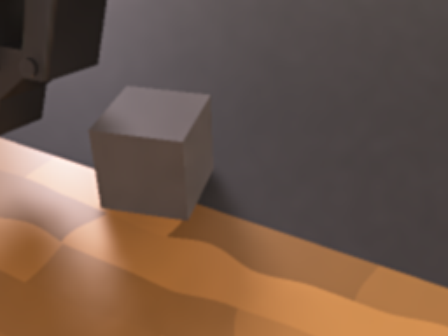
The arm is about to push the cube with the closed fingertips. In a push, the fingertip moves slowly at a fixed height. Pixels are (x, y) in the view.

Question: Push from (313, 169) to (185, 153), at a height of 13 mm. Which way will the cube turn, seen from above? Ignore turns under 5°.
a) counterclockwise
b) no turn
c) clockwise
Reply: b

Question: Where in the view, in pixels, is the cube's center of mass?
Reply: (156, 151)

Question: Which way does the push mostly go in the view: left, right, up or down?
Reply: left
